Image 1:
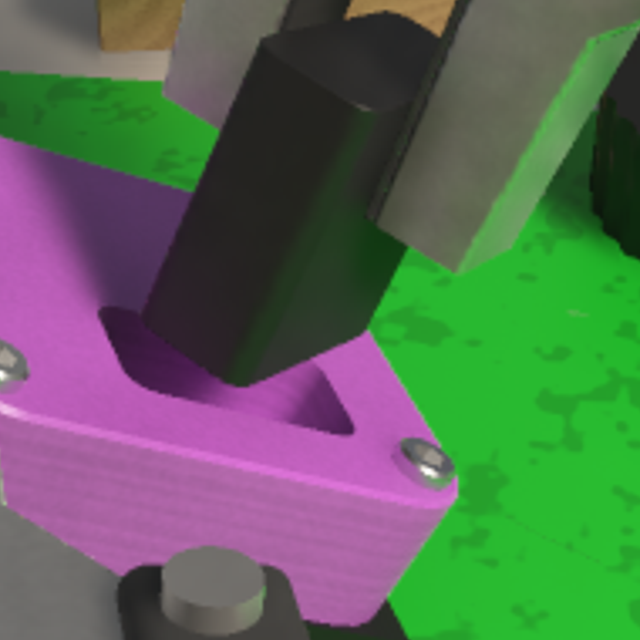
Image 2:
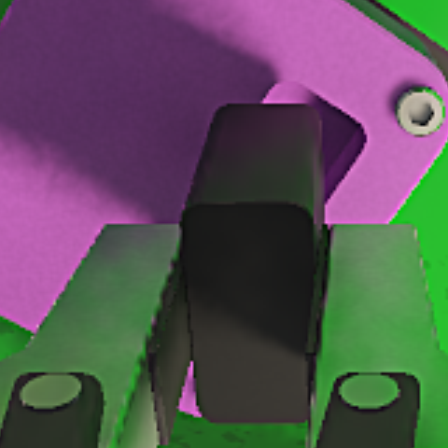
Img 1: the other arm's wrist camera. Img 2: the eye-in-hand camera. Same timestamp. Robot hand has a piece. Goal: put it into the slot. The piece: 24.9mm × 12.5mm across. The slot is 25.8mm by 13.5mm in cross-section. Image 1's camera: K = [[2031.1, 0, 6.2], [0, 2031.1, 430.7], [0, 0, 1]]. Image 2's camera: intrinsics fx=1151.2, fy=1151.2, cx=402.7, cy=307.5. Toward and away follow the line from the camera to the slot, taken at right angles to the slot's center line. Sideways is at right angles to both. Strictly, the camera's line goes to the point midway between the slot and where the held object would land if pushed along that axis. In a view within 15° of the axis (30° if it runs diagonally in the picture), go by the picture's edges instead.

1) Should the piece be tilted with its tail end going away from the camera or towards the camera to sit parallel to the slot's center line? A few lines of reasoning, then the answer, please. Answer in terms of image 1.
Leading end at (255, 324)
20 mm back along its center line: (343, 138)
If it were straight, that would be at (362, 144)
The difference has a component of 3.3 px towards the camera
At about 3.7 px/mm, that's 3.3 / 3.7 = 0.9 mm
Its tail end leans asin(0.9 / 20) = 3° that way, so its leading end points away from the camera
So: away
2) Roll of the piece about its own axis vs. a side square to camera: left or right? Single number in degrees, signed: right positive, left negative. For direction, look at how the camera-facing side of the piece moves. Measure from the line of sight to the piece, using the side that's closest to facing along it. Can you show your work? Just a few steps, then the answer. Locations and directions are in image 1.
Across its leading end, its midline runs from (204, 287) to (308, 361)
Square to the camera, that would run from (194, 295) to (317, 352)
So it's rolled about 22° left
So: -22
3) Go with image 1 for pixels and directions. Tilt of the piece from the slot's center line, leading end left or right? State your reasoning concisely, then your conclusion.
Leading end at (255, 324)
20 mm back along its center line: (343, 138)
If it were straight, that would be at (362, 144)
The difference has a component of 19.3 px left
At about 11.44 px/mm, that's 19.3 / 11.44 = 1.7 mm
Its tail end leans asin(1.7 / 20) = 5° that way, so its leading end points right
So: right
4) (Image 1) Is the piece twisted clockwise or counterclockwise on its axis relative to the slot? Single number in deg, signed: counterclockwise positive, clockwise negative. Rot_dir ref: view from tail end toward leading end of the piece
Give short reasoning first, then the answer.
Across its leading end, its midline runs from (204, 287) to (308, 361)
Matched to the slot, that would run from (233, 286) to (278, 363)
So it's rolled about 35° counterclockwise
So: 35
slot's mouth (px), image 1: (227, 371)
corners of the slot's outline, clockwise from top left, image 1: (90, 300), (315, 356), (364, 441), (130, 386)
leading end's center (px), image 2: (271, 203)
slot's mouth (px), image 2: (271, 188)
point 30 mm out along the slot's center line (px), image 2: (271, 285)
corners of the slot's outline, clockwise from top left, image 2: (282, 71), (375, 132), (261, 295), (169, 242)
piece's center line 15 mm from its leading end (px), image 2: (262, 259)
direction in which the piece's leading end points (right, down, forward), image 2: [-0.04, -0.48, 0.88]
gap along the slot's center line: 5.6 mm
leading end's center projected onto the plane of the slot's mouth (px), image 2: (271, 188)
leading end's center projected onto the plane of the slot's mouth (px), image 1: (227, 370)
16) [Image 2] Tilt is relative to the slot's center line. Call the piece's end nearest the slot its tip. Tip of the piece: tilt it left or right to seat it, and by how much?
Left by 3°
